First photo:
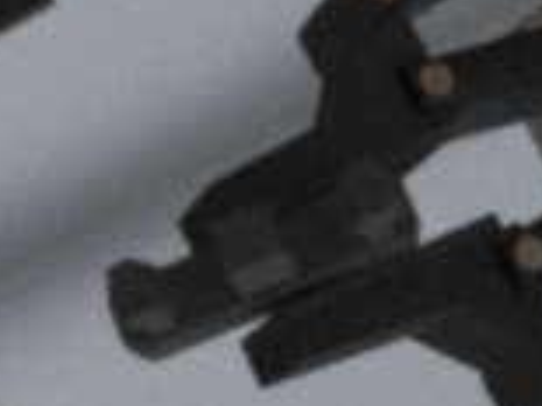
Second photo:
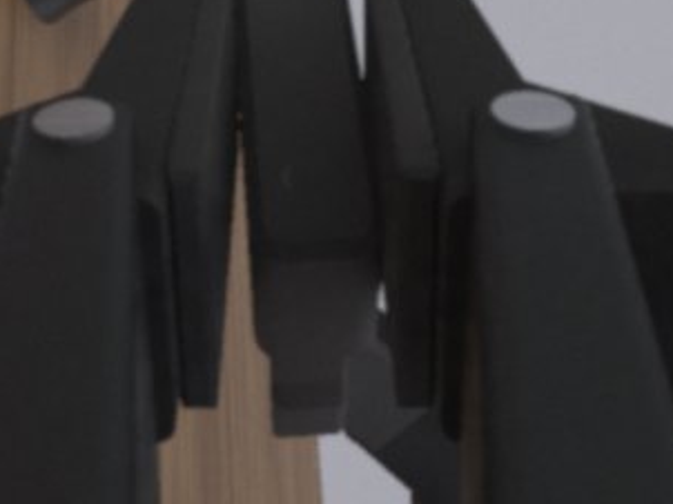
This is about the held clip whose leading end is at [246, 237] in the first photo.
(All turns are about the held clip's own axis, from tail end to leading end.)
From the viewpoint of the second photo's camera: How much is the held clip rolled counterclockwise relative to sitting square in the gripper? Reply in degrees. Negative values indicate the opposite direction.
4.1
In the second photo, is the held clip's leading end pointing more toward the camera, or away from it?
Away
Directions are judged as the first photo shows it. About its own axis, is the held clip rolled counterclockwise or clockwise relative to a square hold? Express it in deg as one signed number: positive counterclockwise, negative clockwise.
-4.1
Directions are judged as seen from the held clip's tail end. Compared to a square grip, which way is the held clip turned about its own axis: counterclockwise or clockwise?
Counterclockwise
